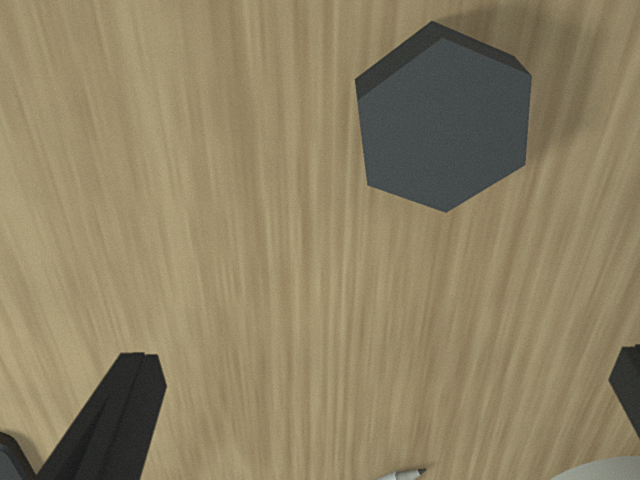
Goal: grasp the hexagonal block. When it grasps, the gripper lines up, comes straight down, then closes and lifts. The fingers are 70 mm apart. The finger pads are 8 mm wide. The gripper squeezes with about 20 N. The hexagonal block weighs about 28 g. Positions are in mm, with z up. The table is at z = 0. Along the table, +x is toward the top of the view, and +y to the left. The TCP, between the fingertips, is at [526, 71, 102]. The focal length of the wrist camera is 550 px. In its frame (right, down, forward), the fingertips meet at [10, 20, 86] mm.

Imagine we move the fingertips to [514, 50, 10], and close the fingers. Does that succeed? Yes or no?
Yes
